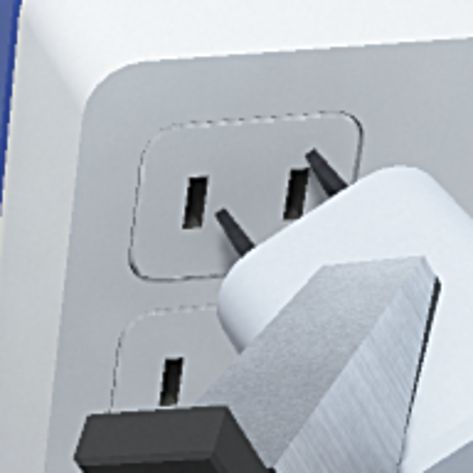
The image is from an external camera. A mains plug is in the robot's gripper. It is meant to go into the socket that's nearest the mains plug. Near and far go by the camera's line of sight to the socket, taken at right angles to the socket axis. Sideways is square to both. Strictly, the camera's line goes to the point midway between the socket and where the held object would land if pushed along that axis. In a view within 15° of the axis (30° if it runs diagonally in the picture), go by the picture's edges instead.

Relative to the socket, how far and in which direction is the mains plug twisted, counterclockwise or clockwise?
It's twisted 32° counterclockwise.

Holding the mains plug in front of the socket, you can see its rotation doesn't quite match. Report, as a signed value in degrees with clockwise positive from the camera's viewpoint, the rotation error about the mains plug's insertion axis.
-32 degrees

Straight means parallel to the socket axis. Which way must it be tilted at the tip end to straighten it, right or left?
right

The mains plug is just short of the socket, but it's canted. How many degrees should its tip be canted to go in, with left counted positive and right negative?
-4°

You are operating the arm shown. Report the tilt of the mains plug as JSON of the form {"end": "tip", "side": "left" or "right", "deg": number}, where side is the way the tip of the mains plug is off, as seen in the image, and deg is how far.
{"end": "tip", "side": "left", "deg": 4}

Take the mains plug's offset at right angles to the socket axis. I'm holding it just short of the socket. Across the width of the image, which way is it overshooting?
To the right.
